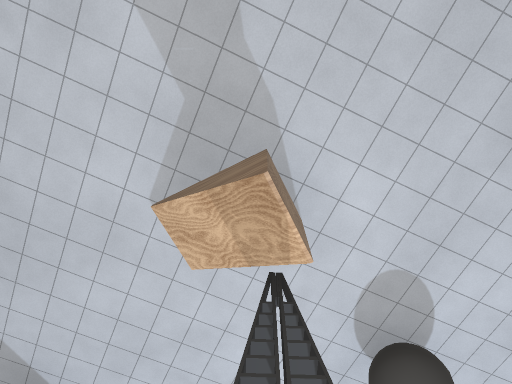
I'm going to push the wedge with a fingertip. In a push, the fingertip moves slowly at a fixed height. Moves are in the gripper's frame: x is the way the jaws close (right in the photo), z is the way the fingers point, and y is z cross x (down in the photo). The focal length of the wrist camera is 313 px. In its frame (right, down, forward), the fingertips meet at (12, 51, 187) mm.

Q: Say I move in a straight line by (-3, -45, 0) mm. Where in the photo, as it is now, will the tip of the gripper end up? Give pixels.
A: (273, 207)

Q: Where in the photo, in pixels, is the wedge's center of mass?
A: (241, 215)

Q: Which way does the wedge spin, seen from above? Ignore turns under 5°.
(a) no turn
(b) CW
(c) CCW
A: c

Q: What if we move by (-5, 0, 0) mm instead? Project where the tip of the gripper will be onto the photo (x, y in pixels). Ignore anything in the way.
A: (267, 276)

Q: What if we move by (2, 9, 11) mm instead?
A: (277, 279)

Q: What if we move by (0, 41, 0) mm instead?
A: (273, 330)

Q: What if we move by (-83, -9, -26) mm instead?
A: (116, 287)

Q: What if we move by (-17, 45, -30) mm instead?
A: (243, 376)
